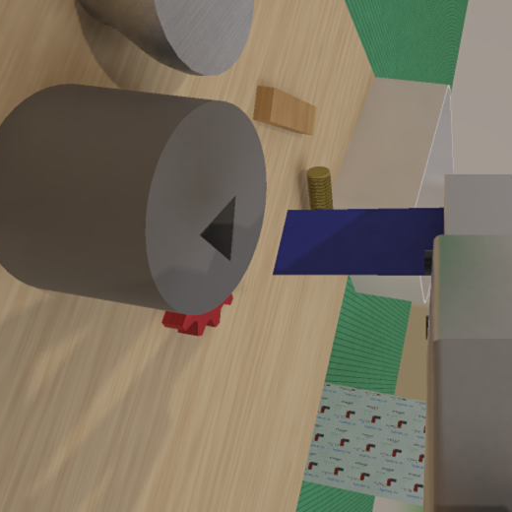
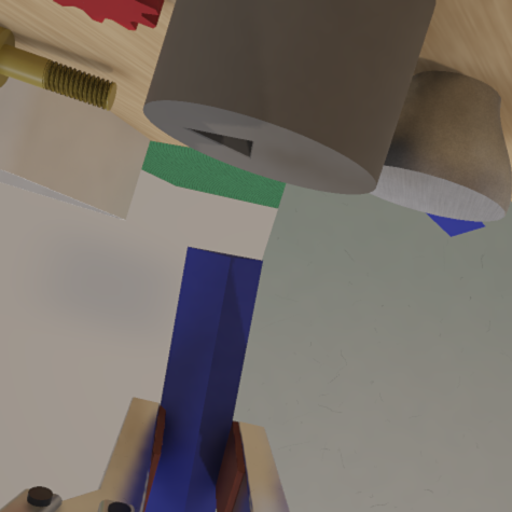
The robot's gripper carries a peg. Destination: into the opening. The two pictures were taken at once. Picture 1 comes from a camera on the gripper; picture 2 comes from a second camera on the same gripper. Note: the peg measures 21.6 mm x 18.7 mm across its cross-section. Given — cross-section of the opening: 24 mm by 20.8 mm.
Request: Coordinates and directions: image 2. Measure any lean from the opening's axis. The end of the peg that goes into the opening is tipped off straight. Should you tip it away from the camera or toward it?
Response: away

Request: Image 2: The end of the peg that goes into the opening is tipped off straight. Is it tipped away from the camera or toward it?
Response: toward

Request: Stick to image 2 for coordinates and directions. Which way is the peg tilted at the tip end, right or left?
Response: Left

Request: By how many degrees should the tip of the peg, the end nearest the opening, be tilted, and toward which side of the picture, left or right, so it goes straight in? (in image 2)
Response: 7° to the right

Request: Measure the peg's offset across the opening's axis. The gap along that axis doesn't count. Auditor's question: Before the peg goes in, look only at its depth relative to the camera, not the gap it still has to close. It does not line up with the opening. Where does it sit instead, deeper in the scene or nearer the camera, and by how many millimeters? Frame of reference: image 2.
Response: Nearer the camera, 16.7 mm

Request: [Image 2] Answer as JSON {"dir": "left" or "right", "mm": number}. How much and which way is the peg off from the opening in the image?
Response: {"dir": "right", "mm": 9.1}

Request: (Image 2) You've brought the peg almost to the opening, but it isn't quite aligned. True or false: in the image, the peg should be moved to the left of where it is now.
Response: True
